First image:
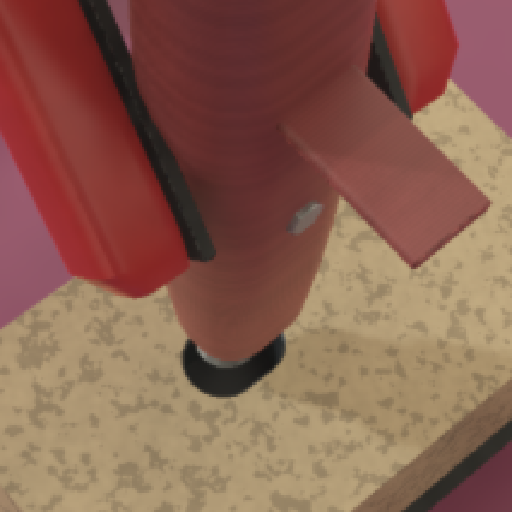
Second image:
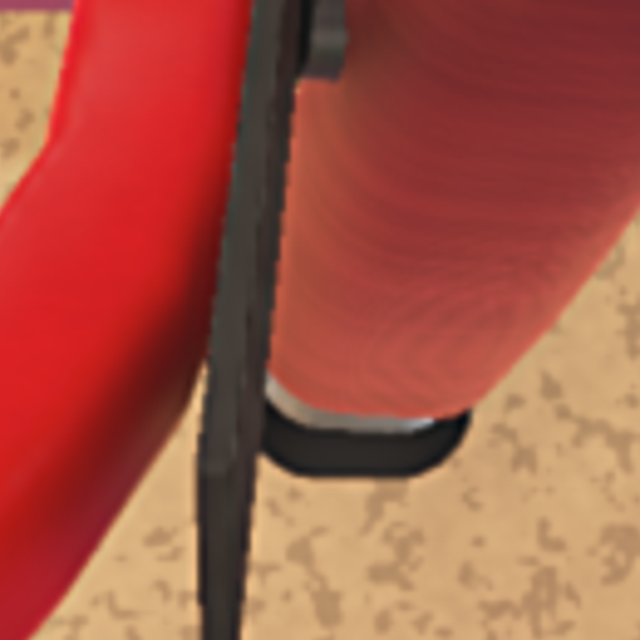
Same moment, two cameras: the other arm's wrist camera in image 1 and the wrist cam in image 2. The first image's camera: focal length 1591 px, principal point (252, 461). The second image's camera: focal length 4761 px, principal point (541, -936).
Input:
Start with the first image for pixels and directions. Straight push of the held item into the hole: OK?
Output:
No. Swing the held item's back end 5° to the right and 7° away from the viewer, pivoting on its leading end. Then push it straight in.
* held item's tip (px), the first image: (239, 328)
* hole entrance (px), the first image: (234, 351)
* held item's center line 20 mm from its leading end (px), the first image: (245, 202)
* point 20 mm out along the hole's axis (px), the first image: (275, 207)
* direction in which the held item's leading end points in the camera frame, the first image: [-0.02, 0.28, 0.96]
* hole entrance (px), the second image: (356, 398)
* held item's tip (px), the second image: (355, 369)
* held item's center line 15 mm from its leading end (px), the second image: (440, 197)
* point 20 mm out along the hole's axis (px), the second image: (380, 163)
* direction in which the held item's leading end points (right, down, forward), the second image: [-0.21, 0.57, 0.79]
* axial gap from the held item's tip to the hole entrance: 0.0032 m
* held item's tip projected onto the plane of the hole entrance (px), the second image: (352, 403)
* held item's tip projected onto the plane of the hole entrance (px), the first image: (234, 348)
